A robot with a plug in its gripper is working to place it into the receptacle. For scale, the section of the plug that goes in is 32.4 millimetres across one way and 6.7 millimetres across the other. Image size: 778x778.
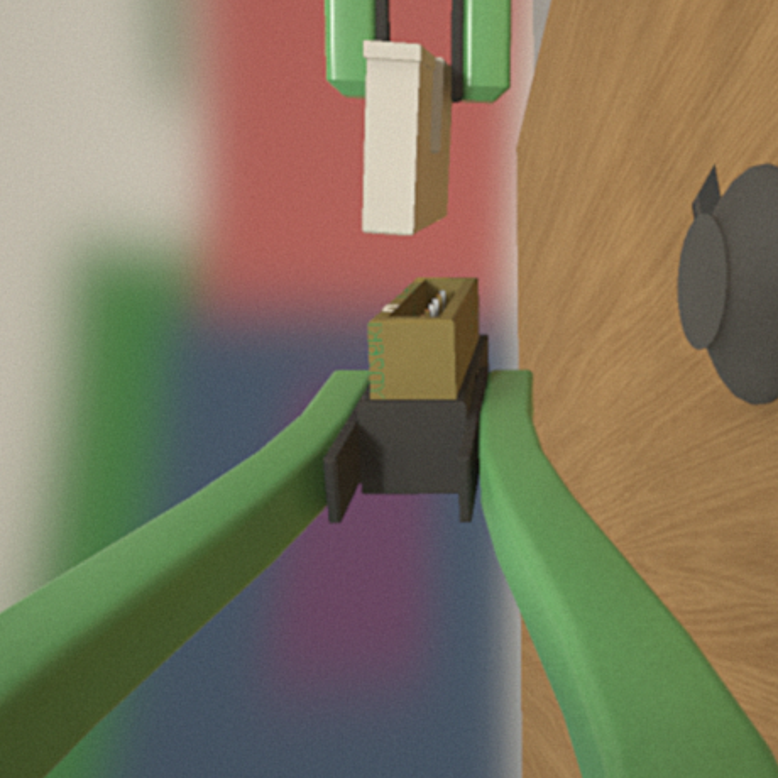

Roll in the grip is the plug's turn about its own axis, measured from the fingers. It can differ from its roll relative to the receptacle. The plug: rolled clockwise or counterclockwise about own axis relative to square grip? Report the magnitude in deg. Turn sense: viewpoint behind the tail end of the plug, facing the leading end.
clockwise, 9°
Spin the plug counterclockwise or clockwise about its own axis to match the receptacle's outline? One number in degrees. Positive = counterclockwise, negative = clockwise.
1
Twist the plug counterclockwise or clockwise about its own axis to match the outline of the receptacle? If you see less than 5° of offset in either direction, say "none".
none
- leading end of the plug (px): (410, 223)
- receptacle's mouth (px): (431, 295)
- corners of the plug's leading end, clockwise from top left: (362, 232), (409, 214), (447, 217), (412, 235)
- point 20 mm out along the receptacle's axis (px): (427, 166)
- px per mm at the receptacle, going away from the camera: 1.1
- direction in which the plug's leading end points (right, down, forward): [-0.07, 0.99, 0.16]
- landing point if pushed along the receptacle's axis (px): (413, 295)
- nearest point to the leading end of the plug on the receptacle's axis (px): (429, 223)
